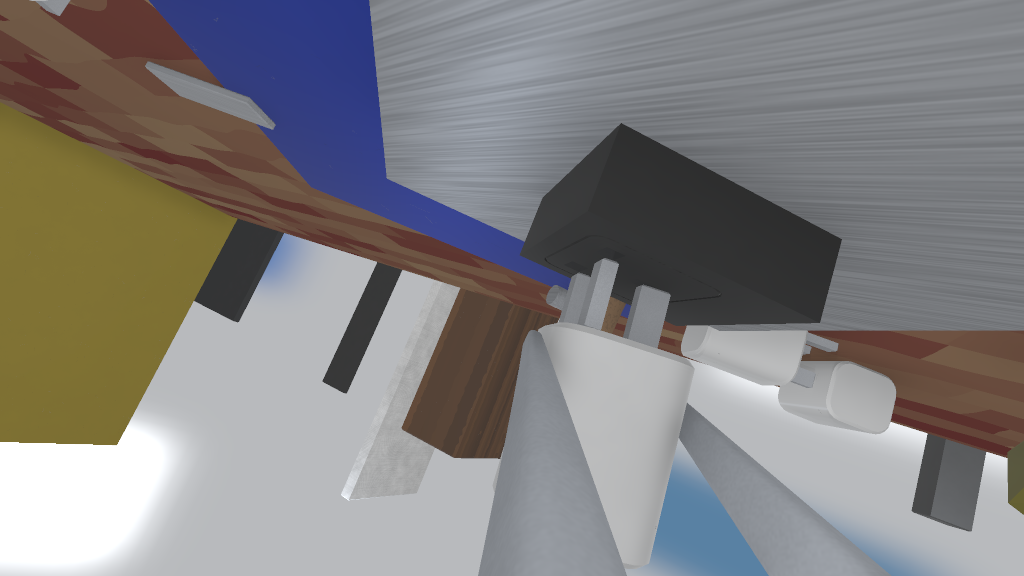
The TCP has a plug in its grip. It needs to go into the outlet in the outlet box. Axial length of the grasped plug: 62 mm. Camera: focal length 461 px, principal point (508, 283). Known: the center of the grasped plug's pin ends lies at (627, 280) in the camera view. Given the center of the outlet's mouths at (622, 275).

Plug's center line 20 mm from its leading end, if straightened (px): (601, 352)
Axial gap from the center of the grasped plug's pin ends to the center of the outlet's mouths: 1.0 mm
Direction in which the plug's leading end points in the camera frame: [0.29, -0.94, 0.16]

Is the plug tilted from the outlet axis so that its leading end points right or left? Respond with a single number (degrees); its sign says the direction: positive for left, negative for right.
4

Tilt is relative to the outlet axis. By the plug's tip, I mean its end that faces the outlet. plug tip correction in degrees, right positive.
4
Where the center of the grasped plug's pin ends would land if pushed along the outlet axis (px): (628, 276)
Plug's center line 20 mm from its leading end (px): (607, 354)

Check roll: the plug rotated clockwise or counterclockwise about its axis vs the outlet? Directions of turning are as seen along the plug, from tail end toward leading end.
Counterclockwise

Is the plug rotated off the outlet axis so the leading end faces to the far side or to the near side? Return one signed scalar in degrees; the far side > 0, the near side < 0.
-2

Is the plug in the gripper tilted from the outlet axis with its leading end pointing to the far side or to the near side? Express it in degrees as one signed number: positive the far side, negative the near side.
-2
